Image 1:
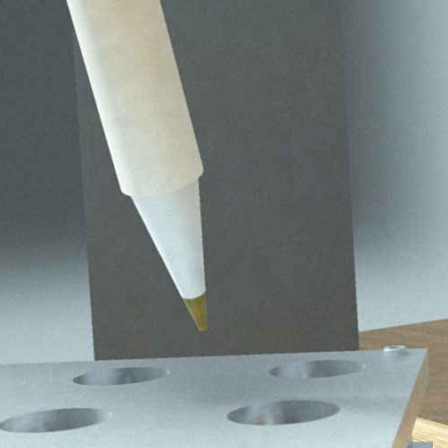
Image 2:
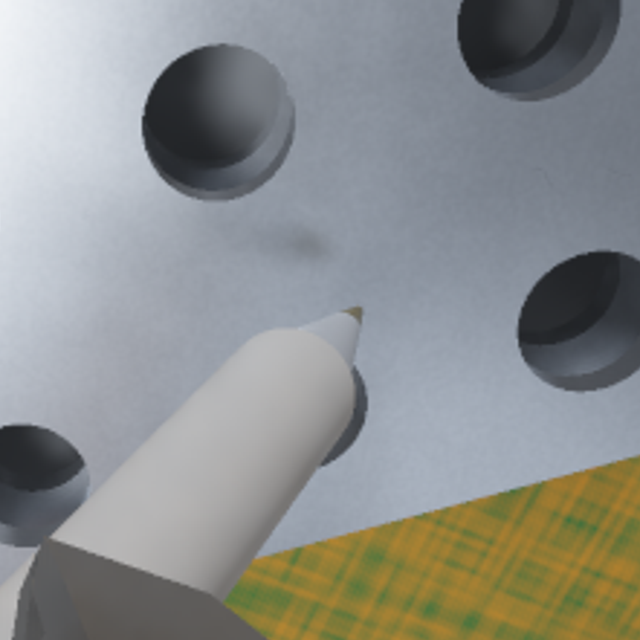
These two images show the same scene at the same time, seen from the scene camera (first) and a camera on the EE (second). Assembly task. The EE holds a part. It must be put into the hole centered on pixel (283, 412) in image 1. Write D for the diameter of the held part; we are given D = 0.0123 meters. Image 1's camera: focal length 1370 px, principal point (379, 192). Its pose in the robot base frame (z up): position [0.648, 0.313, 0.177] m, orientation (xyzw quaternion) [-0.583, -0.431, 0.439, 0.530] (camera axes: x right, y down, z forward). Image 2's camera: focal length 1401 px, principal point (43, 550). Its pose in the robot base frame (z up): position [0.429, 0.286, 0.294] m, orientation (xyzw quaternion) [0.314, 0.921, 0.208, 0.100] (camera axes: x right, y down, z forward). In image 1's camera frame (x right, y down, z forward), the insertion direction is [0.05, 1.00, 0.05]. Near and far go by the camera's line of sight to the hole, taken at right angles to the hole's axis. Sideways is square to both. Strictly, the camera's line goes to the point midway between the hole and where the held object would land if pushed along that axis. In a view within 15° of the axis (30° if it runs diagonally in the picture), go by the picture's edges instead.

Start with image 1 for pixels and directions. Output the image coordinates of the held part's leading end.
(203, 328)
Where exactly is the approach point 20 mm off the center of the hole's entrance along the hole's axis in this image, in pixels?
(275, 278)
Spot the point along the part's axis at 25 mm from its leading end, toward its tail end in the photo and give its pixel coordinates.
(163, 183)
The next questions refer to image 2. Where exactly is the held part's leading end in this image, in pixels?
(357, 311)
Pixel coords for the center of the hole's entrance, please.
(296, 408)
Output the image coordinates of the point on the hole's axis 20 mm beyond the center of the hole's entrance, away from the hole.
(316, 474)
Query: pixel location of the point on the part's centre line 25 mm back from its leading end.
(292, 389)
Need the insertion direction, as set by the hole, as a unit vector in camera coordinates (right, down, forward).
[0.05, -0.45, 0.89]
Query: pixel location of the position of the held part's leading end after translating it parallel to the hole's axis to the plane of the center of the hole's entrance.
(342, 281)
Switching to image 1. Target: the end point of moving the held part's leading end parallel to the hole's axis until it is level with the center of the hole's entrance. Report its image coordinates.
(207, 402)
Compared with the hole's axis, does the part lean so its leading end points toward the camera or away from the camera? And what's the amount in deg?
19.8° away
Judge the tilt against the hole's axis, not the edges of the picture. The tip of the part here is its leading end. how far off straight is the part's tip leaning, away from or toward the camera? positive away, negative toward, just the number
+19.8°
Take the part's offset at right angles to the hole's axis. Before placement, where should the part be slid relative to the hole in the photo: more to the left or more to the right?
It should be slid more to the right.
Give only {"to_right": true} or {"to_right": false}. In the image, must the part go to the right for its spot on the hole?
{"to_right": true}
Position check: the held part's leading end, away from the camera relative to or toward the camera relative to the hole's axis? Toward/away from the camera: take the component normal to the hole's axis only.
away
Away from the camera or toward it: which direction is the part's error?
Away from the camera.
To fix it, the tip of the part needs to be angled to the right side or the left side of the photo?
It needs to be angled to the left side.
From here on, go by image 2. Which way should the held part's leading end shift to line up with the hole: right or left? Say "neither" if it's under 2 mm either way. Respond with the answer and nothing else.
left
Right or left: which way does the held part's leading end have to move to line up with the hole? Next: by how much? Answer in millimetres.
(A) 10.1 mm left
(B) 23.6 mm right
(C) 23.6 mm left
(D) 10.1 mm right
A
